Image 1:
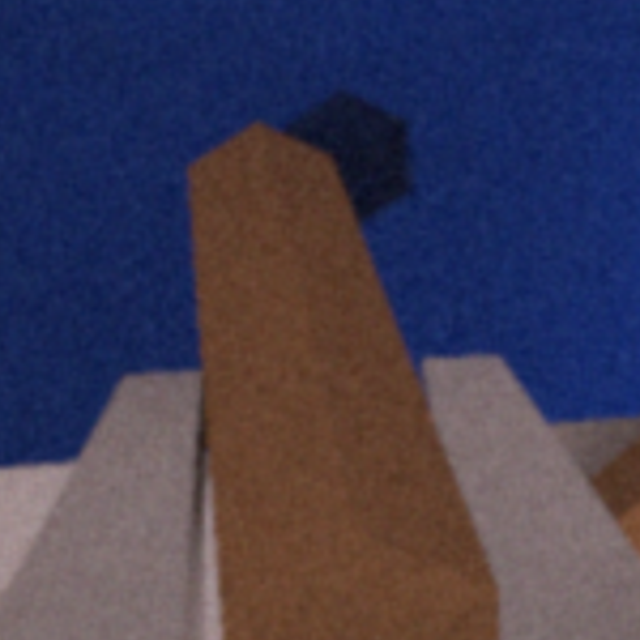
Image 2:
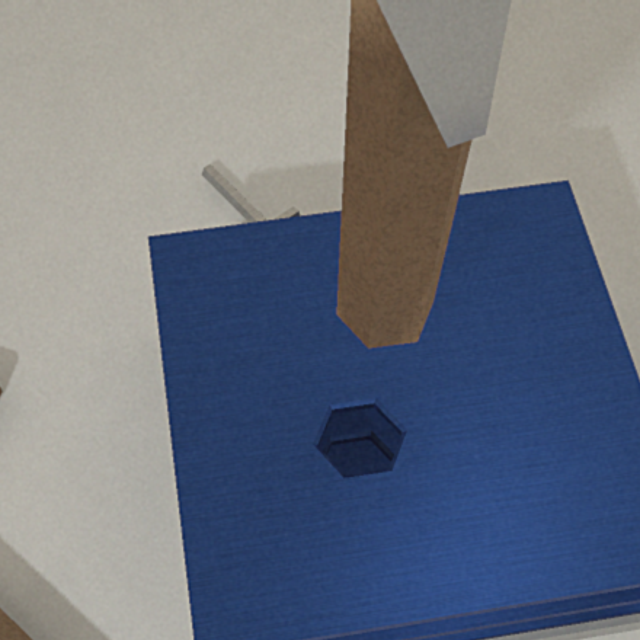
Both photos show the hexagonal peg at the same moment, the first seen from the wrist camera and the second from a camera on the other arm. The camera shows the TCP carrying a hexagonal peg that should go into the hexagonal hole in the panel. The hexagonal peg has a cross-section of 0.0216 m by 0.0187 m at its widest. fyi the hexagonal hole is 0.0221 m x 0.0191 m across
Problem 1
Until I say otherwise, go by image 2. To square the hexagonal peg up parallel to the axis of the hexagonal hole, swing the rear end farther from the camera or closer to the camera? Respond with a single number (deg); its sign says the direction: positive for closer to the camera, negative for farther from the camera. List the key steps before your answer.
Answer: If it were straight, the hexagonal peg would be seen about 36° from end-on
It's seen about 34° from end-on
Its rear end leans 36 - 34 = 2° closer to the camera, so its tip points farther from the camera
=> -2

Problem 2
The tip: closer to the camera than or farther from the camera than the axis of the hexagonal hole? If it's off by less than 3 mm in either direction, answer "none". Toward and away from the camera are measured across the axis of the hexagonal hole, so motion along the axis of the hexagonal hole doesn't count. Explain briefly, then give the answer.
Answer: Image 2: tip at x=385, y=308, hexagonal hole at x=360, y=437
Image 1: tip at x=262, y=201, hexagonal hole at x=344, y=165
Let g be the gap along the axis, d the offset away from image 2's camera, and s the offset to the right in image 2
s ≈ 2.4 mm
In image 2 it looks 28.6 mm out along the axis: 0.46 g + 0.89 d - 0.01 s = 28.6
In image 1 it looks 1.7 mm out along the axis: 0.3 g - 0.45 d - 0.84 s = 1.7
Solving: g = 34.2 mm, d = 14.5 mm
=> Farther

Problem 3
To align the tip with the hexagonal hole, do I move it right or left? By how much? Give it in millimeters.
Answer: Left, 2.4 mm
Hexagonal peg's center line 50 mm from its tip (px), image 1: x=295, y=353
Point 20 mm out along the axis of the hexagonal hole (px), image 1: x=355, y=205
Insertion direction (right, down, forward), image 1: [-0.06, -0.34, 0.94]
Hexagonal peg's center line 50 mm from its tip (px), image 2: x=410, y=130
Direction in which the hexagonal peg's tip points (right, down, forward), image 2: [-0.01, 0.32, 0.95]
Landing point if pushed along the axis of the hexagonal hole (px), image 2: x=375, y=388
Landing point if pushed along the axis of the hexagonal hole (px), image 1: x=256, y=131
